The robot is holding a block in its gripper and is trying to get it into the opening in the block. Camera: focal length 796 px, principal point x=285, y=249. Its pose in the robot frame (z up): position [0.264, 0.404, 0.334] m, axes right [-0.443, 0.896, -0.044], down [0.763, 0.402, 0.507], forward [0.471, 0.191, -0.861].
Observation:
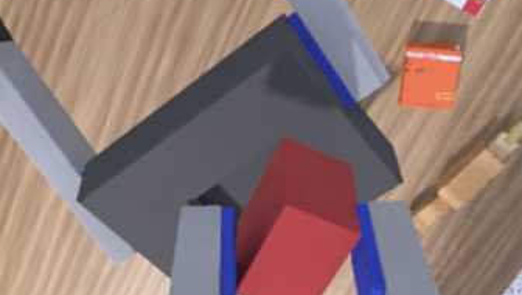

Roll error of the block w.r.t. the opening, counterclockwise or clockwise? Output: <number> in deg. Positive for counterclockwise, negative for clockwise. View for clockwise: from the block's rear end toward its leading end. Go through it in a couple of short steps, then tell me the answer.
Across its leading end, its midline runs from x=259, y=180 to x=325, y=206
Matched to the opening, that would run from x=270, y=168 to x=315, y=217
So it's rolled about 27° counterclockwise
Final answer: 27

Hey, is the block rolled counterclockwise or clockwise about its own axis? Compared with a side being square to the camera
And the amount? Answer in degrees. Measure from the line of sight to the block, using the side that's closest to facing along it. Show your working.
Across its leading end, its midline runs from x=259, y=180 to x=325, y=206
Square to the camera, that would run from x=256, y=195 to x=330, y=191
So it's rolled about 28° clockwise
Final answer: 28 degrees clockwise

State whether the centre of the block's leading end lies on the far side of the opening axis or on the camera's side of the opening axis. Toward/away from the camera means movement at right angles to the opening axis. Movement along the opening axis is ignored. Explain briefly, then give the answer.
Leading end at x=293, y=193, opening at x=263, y=198
Gap along the axis ≈ 16.6 mm
Pushed straight in, it lands at x=288, y=149
Its miss has a component of 47.0 px towards the camera
Scale that way ≈ 3.67 px/mm
Offset = 47.0 / 3.67 = 12.8 mm
Final answer: Camera's side

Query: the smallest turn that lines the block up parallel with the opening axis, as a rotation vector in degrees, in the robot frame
[-3, 2, 0]

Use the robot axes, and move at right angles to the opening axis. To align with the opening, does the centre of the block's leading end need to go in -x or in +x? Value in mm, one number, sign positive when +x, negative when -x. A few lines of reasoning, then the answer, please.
Move right ≈ -6.6 mm, along [-0.50, 0.86, -0.09]
Move away from the camera ≈ 12.8 mm, along [0.86, 0.48, -0.17]
x: -6.6 × -0.5 + 12.8 × 0.86 = 14.3 mm
Final answer: 14.3

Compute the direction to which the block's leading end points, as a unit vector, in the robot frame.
[-0.07, -0.10, -0.99]

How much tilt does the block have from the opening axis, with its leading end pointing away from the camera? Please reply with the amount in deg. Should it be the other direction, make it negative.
3

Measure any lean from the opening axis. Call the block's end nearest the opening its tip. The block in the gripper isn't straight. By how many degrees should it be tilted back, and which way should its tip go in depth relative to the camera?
3°, tip toward the camera

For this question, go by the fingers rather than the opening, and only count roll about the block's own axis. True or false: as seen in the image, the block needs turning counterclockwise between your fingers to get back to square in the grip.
True

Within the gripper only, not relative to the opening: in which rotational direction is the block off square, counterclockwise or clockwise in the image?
Clockwise
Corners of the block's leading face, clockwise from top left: x=283, y=136, x=351, y=164, x=302, y=245, x=237, y=221
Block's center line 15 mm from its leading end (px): x=295, y=236
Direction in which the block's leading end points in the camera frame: [-0.02, -0.60, 0.80]
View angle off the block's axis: 33 degrees
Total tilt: 4 degrees
